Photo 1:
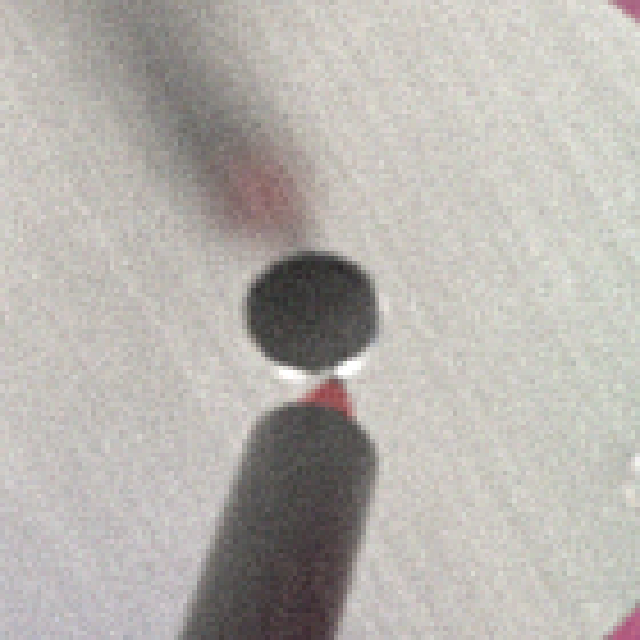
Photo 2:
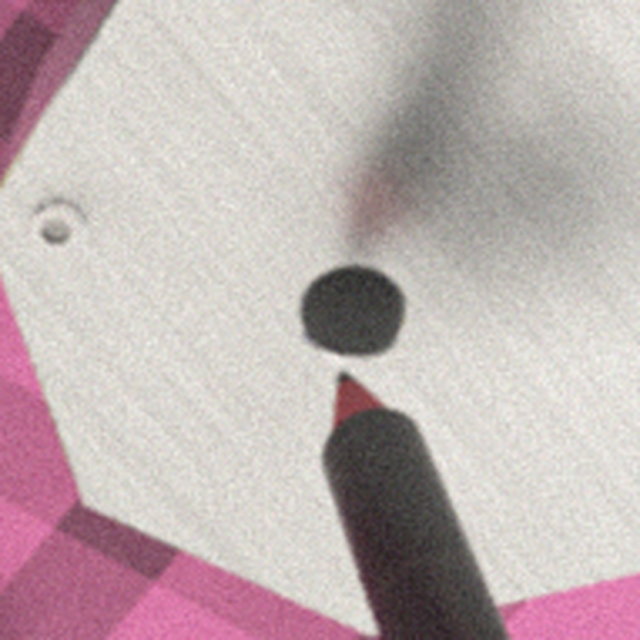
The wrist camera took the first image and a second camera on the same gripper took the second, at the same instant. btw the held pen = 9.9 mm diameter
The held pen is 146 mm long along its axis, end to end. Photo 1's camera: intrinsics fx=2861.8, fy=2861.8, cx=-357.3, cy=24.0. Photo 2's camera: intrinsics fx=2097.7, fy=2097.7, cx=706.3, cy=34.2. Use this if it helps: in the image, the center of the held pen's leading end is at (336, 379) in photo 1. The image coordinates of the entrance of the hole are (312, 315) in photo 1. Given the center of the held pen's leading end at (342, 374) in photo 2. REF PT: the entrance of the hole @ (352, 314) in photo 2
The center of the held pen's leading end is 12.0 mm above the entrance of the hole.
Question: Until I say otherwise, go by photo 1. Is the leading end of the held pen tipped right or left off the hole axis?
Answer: right
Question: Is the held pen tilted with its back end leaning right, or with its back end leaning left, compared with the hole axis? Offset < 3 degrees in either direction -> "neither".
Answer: left
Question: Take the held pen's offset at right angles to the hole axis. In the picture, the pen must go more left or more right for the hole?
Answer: More left
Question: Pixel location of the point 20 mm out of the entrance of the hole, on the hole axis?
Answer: (336, 424)
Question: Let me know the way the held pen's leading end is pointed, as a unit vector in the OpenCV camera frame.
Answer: [0.34, -0.30, 0.89]
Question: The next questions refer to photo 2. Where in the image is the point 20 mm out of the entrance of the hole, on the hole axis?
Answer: (348, 416)
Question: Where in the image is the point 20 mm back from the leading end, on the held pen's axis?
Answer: (384, 481)
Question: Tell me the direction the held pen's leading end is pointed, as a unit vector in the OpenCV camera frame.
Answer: [-0.34, -0.35, 0.87]
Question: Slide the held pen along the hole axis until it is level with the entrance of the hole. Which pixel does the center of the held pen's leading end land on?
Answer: (345, 314)
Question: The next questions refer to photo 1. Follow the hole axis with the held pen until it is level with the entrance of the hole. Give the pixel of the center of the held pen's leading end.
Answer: (322, 316)
